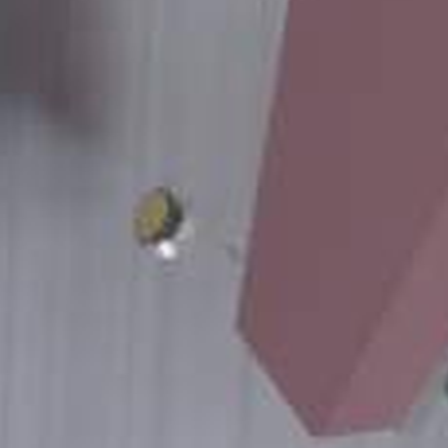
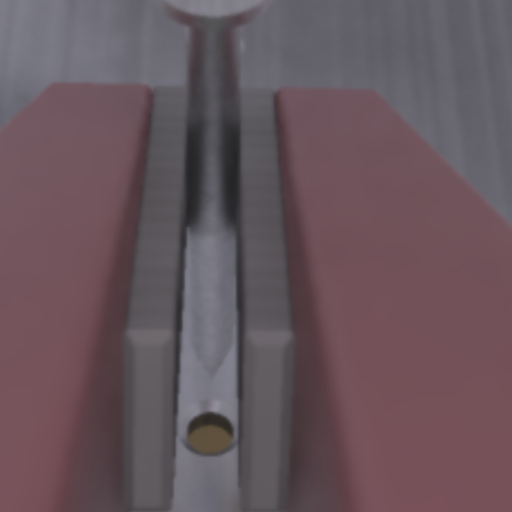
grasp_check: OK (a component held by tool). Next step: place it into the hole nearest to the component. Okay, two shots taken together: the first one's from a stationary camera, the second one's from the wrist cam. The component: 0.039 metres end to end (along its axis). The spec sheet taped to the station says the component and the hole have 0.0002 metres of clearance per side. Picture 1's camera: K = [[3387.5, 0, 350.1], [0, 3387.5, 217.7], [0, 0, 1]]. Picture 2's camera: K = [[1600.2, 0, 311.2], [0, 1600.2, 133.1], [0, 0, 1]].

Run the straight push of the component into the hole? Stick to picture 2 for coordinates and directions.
Yes. It's lined up and straight, so guide it straight in.
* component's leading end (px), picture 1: (224, 245)
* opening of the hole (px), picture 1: (165, 221)
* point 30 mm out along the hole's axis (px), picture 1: (432, 333)
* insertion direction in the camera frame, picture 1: [-0.58, -0.22, 0.79]
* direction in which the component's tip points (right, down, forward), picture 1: [-0.58, -0.22, 0.78]
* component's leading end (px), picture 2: (211, 375)
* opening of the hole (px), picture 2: (210, 427)
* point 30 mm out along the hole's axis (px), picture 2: (214, 170)
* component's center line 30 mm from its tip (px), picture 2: (212, 90)
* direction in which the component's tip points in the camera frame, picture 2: [-0.05, 0.66, 0.75]
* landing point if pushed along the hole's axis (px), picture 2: (210, 428)
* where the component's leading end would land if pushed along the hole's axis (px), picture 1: (165, 221)
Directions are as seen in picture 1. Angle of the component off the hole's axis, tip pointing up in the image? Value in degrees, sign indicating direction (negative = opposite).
0
